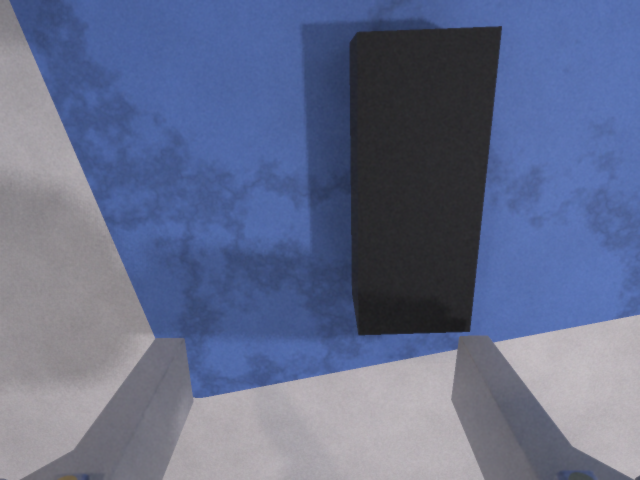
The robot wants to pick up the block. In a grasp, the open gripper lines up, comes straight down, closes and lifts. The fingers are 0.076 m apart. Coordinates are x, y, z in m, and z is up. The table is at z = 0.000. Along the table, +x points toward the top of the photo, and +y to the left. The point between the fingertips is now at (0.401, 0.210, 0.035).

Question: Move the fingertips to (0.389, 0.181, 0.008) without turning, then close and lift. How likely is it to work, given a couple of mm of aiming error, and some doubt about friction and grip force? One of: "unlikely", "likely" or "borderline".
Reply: unlikely

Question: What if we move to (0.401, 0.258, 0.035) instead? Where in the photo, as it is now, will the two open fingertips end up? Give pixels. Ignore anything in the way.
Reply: (21, 371) and (286, 369)

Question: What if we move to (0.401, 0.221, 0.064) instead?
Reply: (103, 453) and (445, 451)

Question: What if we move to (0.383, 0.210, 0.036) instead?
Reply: (195, 422) and (448, 421)

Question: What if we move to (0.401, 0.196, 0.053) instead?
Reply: (228, 416) and (536, 414)
